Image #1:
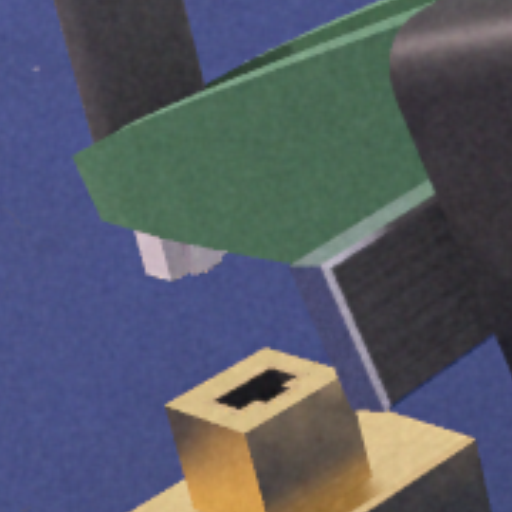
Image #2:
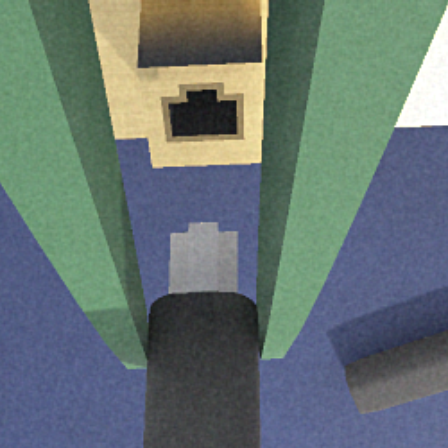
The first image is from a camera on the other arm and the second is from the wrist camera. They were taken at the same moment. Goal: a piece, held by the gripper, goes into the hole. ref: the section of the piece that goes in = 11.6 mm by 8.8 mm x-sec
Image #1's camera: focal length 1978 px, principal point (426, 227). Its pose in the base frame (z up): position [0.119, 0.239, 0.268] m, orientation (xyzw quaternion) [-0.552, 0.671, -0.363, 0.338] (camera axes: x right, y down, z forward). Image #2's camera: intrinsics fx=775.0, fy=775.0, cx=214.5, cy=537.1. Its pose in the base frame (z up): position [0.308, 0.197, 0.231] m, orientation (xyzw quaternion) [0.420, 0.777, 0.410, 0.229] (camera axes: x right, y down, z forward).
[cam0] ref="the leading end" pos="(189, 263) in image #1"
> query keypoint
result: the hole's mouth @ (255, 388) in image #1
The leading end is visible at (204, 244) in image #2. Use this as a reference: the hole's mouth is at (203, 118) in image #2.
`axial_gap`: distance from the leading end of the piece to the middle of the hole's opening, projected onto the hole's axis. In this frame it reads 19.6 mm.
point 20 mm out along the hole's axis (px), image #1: (224, 271)
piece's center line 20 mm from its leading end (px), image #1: (157, 143)
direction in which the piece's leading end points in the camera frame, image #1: [0.20, 0.91, 0.36]
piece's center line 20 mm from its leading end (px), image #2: (203, 337)
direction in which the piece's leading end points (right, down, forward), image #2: [0.01, -0.93, 0.37]
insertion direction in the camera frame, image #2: [0.00, -0.93, 0.37]
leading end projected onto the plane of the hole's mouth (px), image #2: (205, 162)
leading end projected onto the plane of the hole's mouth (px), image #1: (219, 376)

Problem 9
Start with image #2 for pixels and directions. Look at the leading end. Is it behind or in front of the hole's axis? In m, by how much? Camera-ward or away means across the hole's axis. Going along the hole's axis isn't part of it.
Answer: 0.0095 m behind

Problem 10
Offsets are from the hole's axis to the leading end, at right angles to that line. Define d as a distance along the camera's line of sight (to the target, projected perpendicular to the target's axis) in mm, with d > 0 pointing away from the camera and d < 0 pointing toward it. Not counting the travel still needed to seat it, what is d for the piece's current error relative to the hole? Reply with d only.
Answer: 9.5

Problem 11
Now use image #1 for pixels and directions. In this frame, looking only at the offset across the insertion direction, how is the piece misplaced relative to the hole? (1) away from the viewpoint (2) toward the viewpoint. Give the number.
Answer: 1

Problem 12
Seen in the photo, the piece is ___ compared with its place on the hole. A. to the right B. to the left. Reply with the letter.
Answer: B

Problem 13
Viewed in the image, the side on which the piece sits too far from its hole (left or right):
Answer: Left
